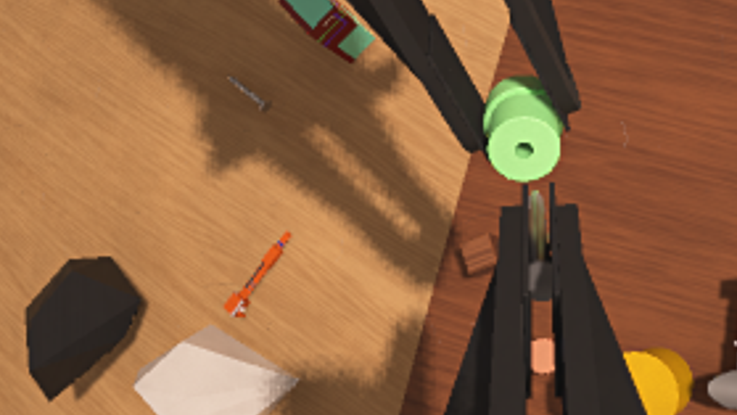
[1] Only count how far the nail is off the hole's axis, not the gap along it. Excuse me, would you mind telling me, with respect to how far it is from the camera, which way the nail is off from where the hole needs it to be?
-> Too near the camera
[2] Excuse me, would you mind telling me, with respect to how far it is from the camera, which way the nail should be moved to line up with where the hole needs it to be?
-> Farther from the camera
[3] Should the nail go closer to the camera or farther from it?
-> Farther
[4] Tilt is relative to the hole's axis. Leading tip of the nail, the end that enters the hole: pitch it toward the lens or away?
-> Toward the lens
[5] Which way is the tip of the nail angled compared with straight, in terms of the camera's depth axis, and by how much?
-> Away from the camera, 5°
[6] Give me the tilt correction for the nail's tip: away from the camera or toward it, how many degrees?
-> Toward the camera, 5°
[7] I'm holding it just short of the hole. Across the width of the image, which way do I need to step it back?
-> To the left.
